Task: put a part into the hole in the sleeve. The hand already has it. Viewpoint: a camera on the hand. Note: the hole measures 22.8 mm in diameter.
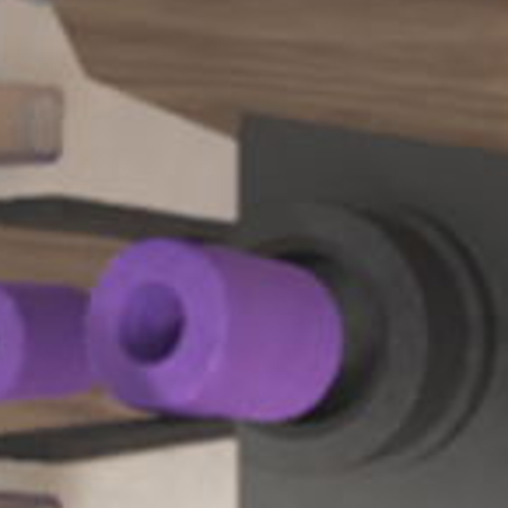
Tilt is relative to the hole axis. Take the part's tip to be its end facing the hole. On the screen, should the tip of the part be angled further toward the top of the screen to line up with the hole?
Yes
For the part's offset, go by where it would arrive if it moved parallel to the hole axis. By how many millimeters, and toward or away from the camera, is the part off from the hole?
2.5 mm toward the camera.
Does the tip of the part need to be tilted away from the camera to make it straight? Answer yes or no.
yes
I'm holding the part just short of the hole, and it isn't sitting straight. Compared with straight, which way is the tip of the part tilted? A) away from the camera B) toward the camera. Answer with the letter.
B
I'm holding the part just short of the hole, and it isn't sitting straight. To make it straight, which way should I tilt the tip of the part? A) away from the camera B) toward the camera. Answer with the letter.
A
